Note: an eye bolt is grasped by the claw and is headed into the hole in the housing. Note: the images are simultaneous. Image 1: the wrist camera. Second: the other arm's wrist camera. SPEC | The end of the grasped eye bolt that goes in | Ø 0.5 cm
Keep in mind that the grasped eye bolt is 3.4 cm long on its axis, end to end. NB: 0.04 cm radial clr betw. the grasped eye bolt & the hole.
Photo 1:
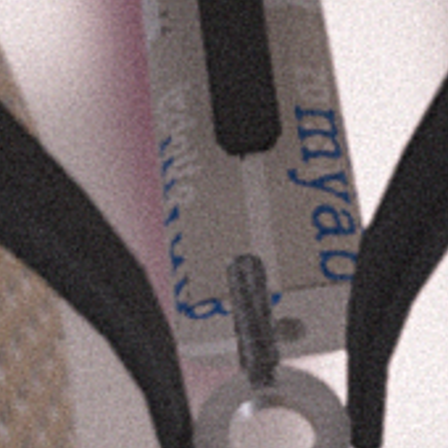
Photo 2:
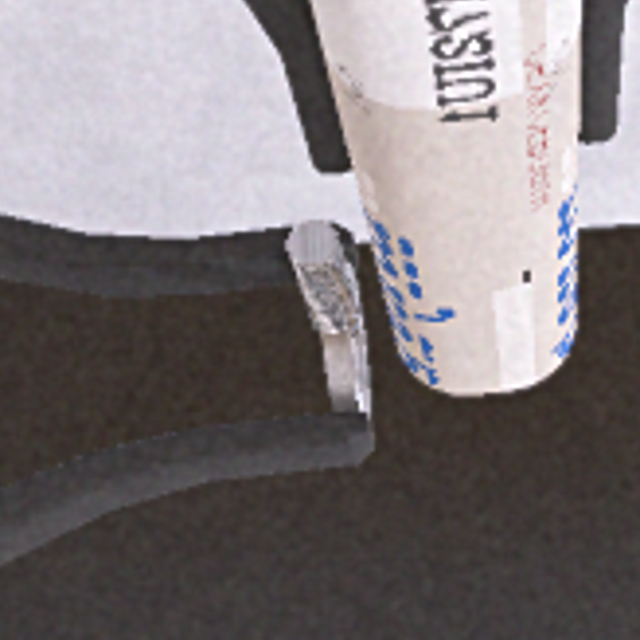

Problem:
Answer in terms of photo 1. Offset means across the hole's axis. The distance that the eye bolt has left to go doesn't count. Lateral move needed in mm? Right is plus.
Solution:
3.8 mm
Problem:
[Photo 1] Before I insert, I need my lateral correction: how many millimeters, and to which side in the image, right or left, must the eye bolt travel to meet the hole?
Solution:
3.8 mm, right
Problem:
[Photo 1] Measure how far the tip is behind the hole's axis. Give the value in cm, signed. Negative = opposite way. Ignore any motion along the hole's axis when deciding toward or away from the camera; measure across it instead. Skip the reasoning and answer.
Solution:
-1.59
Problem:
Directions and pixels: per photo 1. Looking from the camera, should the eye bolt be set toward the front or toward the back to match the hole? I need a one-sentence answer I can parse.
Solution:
It should be set toward the back.
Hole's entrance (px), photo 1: (284, 331)
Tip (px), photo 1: (245, 264)
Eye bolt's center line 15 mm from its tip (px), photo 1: (261, 367)
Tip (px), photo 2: (312, 241)
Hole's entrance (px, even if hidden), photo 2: (486, 259)
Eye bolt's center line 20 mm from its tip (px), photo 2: (340, 327)
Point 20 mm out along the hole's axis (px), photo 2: (494, 342)
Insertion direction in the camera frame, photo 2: [-0.08, -0.37, -0.92]
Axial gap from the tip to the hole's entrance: 0.07 cm
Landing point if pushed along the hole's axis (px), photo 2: (311, 238)
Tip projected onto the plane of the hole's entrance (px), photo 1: (245, 260)
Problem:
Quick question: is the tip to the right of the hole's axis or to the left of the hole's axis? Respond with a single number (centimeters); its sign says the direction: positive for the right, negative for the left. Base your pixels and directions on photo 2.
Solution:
-1.53
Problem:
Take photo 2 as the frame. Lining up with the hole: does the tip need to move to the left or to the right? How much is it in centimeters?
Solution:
1.53 cm right
